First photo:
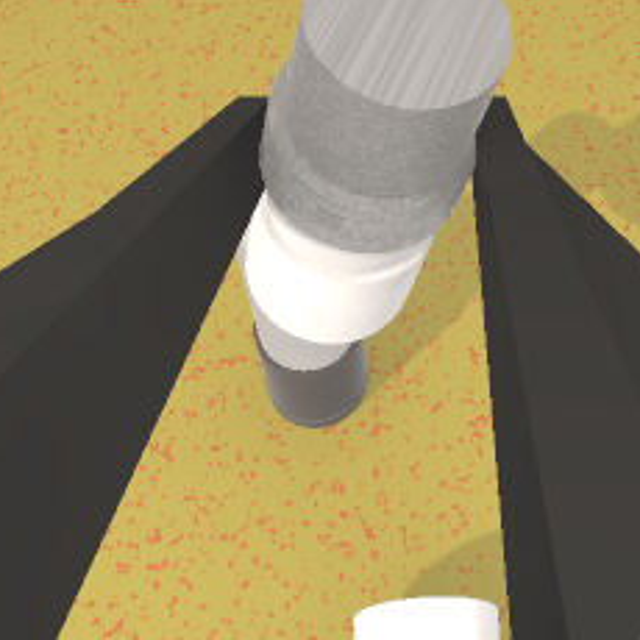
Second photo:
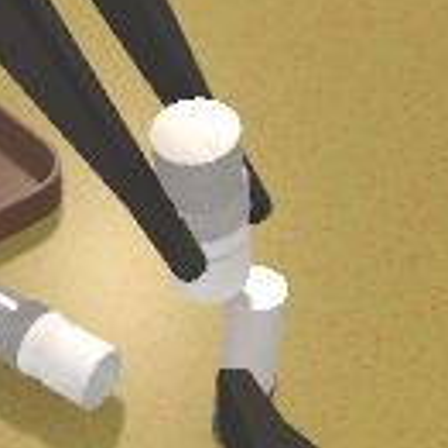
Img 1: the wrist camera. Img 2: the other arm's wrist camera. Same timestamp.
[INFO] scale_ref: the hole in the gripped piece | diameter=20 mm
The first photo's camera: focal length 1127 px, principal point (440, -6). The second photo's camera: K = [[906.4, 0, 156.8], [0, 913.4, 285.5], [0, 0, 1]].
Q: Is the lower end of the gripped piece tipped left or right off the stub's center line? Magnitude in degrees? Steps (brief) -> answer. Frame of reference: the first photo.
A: Lower end at (329, 263)
50 mm back along its center line: (392, 69)
If it were straight, that would be at (303, 64)
The difference has a component of 87.2 px right
At about 8.7 px/mm, that's 87.2 / 8.7 = 10.0 mm
Its upper end leans asin(10.0 / 50) = 12° that way, so its lower end points left
Final answer: Left, 12°
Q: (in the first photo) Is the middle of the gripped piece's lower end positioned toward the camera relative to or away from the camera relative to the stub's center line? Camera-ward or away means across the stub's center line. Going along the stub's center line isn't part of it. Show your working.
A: The first photo: lower end at (329, 263), stub at (287, 206)
The second photo: lower end at (210, 270), stub at (257, 287)
Let g be the gap along the axis, d the offset away from the first photo's camera, and s the offset to the right in the first photo
s ≈ 5.1 mm
In the first photo it looks -9.5 mm out along the axis: 0.5 g + 0.87 d - 0.02 s = -9.5
In the second photo it looks 3.4 mm out along the axis: 0.72 g - 0.21 d - 0.67 s = 3.4
Solving: g = 5.4 mm, d = -13.9 mm
Final answer: Toward
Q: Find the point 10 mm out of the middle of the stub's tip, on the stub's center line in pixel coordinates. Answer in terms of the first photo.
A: (281, 173)
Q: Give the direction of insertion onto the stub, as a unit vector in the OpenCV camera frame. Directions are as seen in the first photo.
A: [-0.01, 0.64, 0.77]
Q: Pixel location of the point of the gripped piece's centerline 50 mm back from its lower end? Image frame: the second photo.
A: (197, 156)
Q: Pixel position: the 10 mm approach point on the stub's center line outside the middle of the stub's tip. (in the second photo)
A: (260, 263)
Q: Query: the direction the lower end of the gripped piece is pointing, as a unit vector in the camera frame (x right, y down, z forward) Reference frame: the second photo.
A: [0.12, 0.59, 0.80]
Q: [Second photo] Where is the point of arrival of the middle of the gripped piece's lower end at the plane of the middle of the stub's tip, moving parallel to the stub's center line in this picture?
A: (209, 283)
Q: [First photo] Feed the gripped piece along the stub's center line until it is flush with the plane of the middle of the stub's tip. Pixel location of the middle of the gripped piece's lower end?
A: (331, 279)
